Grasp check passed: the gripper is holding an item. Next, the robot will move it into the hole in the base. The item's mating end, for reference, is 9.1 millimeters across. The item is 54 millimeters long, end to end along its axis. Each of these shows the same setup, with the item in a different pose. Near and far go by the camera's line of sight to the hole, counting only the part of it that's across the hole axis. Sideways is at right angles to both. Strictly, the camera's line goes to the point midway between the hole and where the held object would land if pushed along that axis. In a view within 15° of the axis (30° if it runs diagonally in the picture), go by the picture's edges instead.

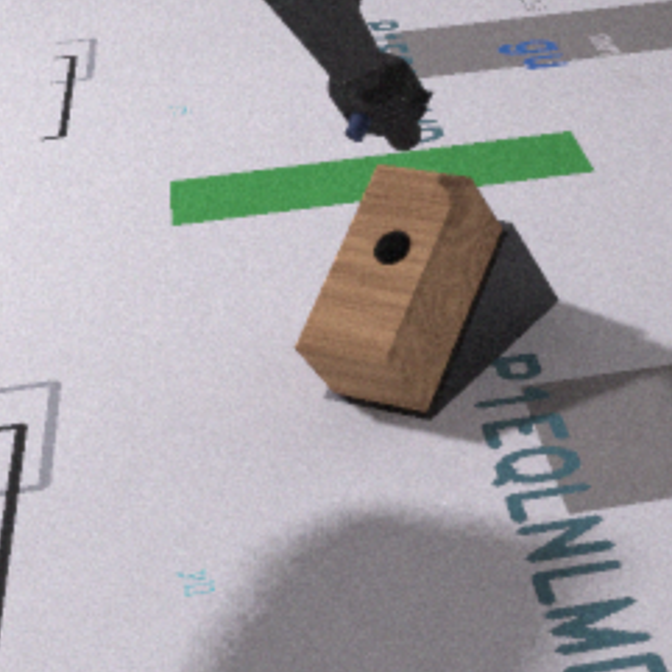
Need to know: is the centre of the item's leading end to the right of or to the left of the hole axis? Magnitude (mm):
Right, 18.5 mm
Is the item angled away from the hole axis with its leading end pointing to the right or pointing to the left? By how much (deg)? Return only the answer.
0.0°
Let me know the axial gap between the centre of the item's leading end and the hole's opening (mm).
10.5 mm

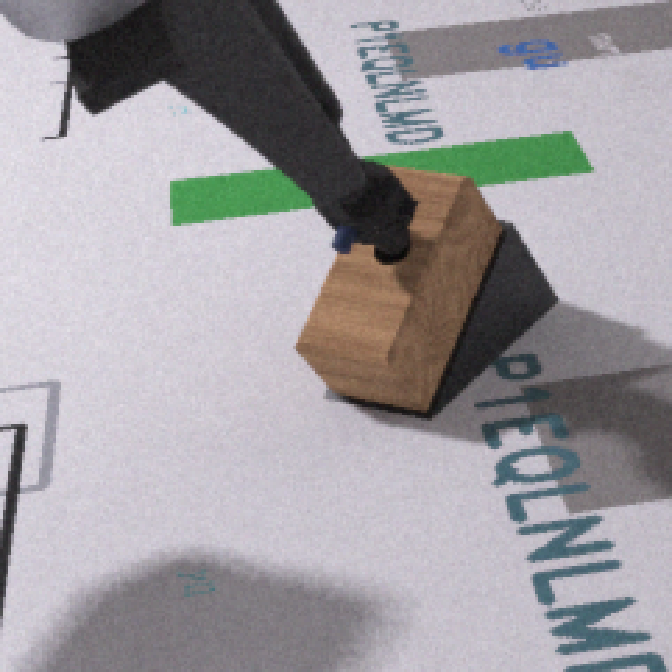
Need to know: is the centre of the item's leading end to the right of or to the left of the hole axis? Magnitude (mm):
Right, 1.8 mm
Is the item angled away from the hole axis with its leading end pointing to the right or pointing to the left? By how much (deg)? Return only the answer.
Right, 2.8°
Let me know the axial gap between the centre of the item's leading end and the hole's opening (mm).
0.9 mm

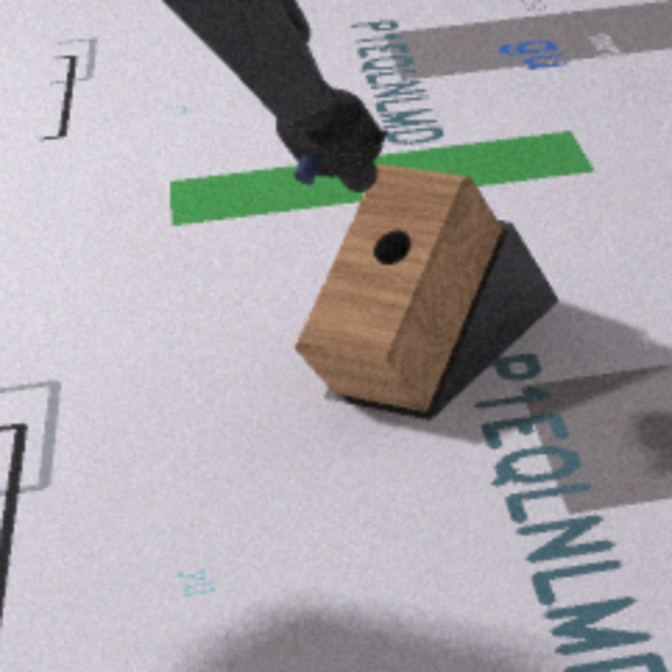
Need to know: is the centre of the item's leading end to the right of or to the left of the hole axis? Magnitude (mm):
Right, 3.8 mm
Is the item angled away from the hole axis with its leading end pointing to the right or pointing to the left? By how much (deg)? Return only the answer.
0.0°
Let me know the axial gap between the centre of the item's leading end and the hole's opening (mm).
28.3 mm

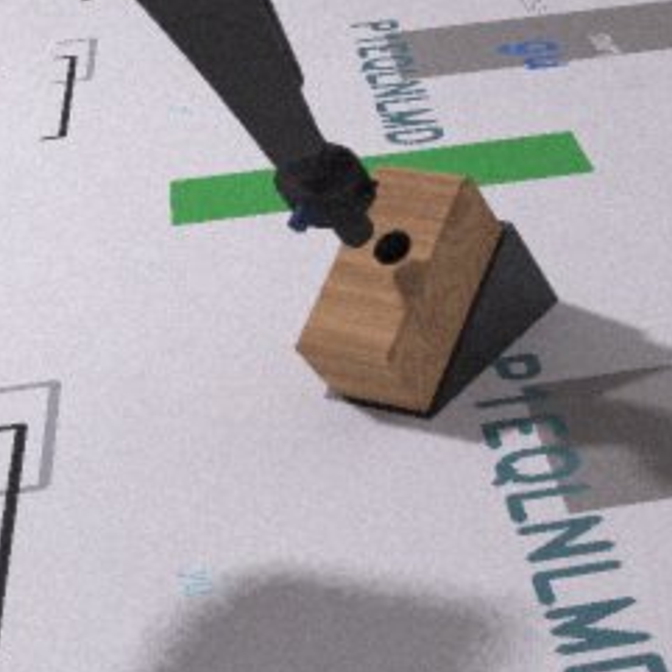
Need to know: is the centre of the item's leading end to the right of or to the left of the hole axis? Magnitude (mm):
Left, 4.9 mm
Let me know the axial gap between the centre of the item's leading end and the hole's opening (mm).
11.1 mm

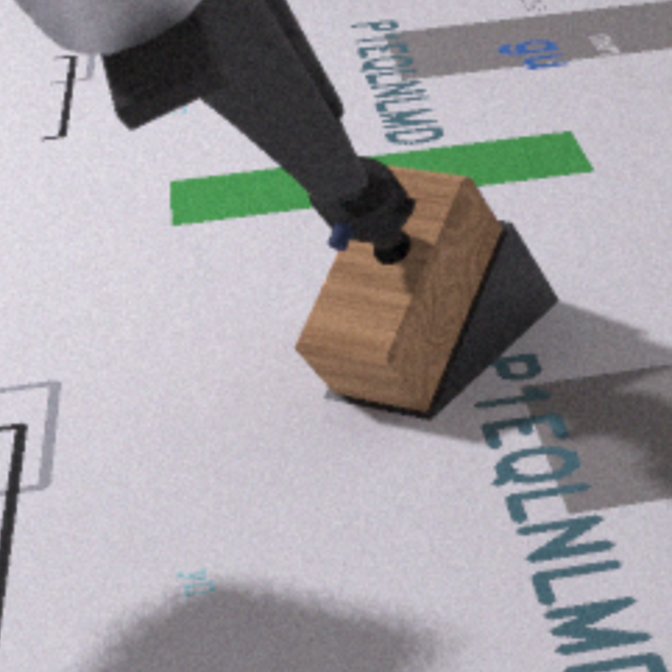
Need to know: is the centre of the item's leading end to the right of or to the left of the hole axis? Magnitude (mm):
Right, 0.8 mm
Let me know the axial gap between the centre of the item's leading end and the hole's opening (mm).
3.2 mm

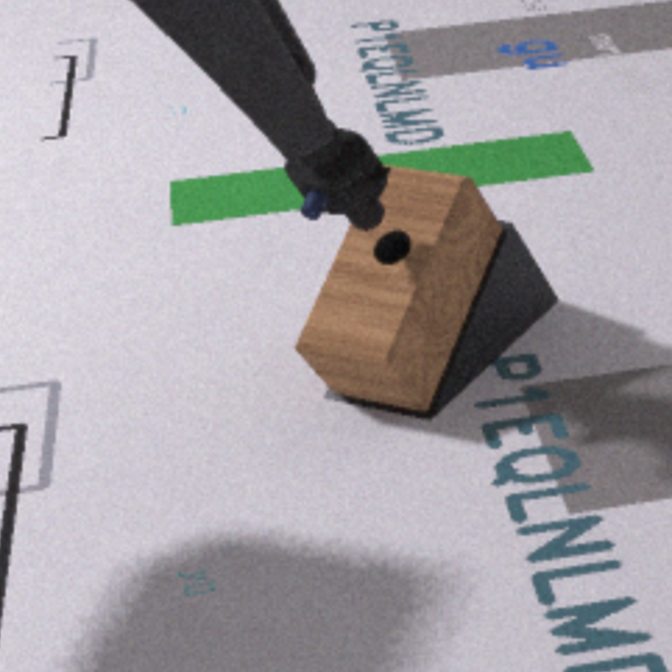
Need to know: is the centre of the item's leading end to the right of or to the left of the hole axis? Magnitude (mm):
Left, 0.2 mm
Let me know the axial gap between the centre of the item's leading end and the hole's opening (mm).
11.1 mm

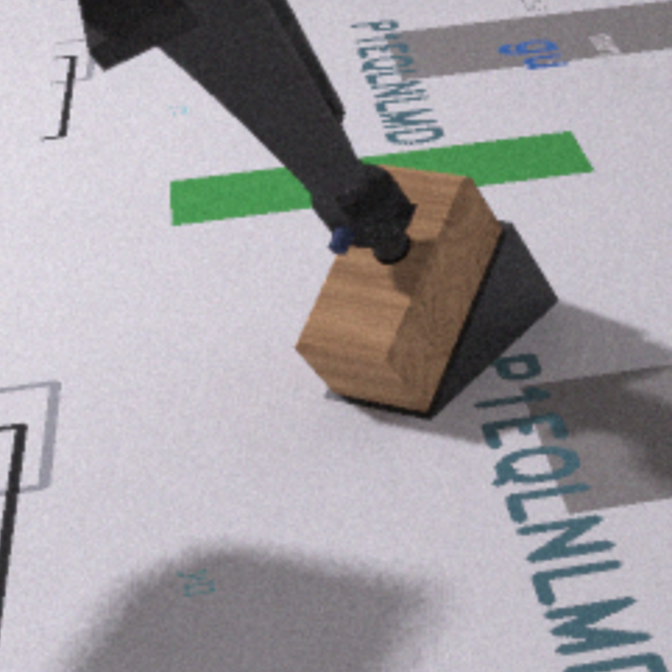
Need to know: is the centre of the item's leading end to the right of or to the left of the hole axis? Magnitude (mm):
0.0 mm
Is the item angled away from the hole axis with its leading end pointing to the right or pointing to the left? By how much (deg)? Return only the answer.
0.0°
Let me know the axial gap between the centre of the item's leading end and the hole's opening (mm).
0.2 mm

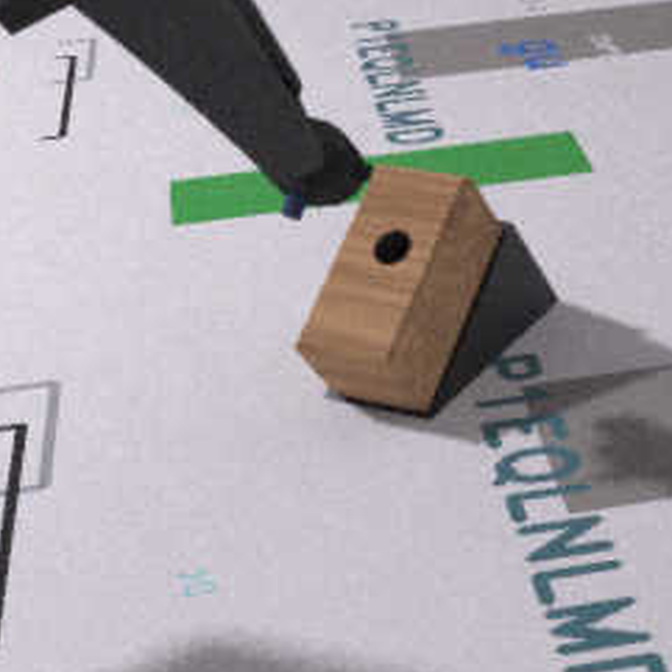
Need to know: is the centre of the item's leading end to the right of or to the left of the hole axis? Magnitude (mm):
Left, 2.7 mm
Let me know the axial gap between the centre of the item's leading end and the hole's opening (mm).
28.3 mm
